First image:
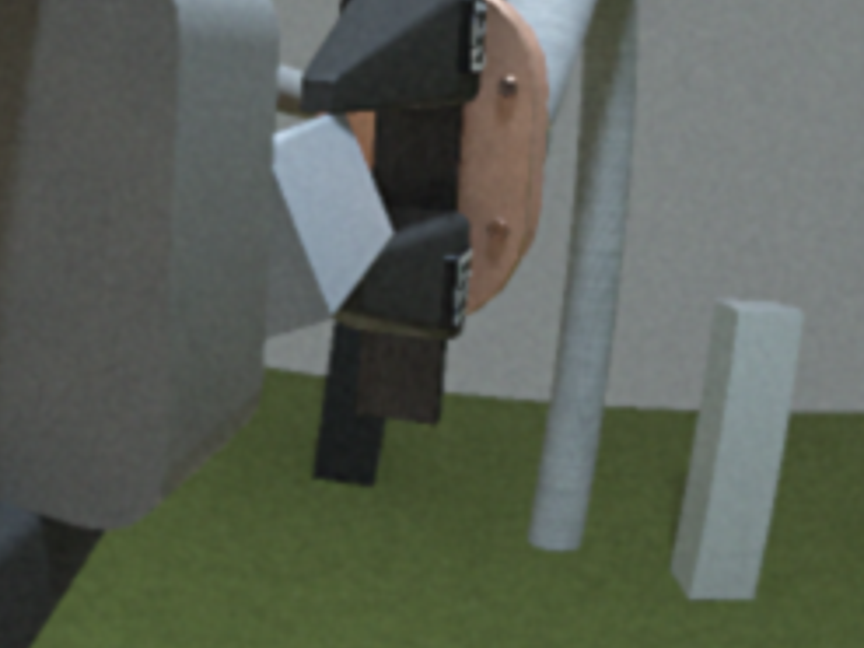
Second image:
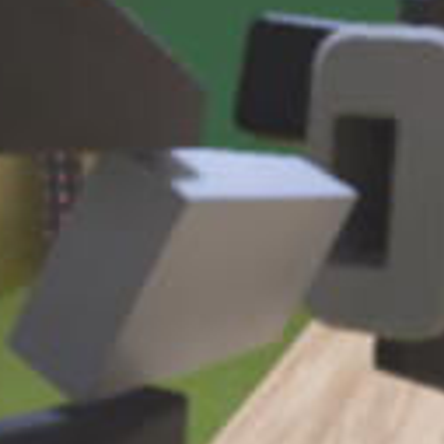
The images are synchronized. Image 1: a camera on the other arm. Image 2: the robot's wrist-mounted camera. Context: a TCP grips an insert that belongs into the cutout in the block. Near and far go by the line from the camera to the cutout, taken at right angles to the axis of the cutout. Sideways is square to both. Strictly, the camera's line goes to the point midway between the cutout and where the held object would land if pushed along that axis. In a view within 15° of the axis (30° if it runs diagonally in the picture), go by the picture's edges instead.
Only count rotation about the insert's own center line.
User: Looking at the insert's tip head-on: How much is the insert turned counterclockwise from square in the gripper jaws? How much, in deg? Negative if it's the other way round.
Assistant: 25
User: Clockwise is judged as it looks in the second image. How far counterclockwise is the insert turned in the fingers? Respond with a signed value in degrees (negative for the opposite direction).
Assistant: -25
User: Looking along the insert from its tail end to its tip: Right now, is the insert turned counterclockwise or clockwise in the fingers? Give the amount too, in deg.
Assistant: 25° clockwise
